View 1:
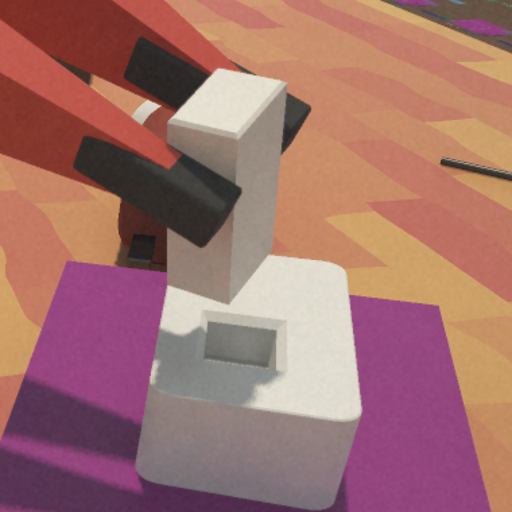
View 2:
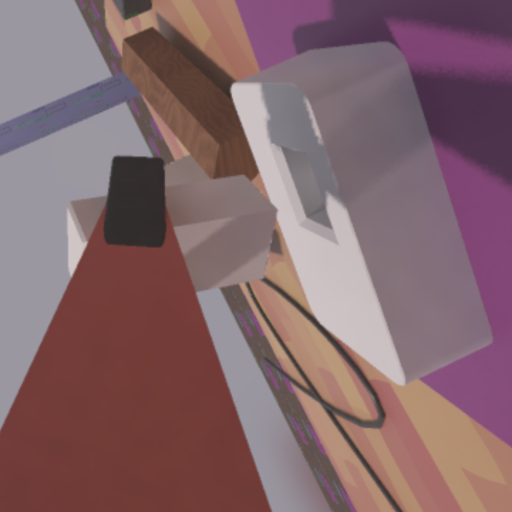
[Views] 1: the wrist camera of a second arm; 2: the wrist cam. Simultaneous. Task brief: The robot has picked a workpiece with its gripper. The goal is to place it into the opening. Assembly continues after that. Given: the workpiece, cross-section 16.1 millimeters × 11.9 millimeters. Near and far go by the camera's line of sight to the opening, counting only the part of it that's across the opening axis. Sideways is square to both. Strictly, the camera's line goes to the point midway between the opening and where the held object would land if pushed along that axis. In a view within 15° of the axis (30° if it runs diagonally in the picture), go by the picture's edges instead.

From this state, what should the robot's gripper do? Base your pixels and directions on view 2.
Tilt the workpiece's tail end 13.0 degrees down in the image and 13.0 degrees away from the camera, pivoting on its tip. Turn it 23.7 degrees counterclockwise, as seen from its tail end. Shift the workpiece 2.4 mm up in the image and 6.0 mm away from the camera. Then guide it straight in.
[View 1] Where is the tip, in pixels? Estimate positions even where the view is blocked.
[219, 270]
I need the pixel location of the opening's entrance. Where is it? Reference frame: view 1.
[242, 339]
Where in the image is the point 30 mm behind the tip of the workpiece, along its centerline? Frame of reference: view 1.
[225, 130]
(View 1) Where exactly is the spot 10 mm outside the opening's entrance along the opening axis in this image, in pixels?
[252, 291]
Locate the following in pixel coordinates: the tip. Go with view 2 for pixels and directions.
[256, 225]
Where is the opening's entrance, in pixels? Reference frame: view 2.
[301, 191]
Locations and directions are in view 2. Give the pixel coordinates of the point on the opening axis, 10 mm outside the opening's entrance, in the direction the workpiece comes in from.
[258, 211]
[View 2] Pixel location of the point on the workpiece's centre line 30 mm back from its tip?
[106, 252]
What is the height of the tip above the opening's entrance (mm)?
13.3 mm
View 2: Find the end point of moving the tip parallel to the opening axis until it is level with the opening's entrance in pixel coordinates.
[318, 197]
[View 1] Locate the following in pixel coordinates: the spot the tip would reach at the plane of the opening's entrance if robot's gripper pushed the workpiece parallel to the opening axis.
[206, 334]
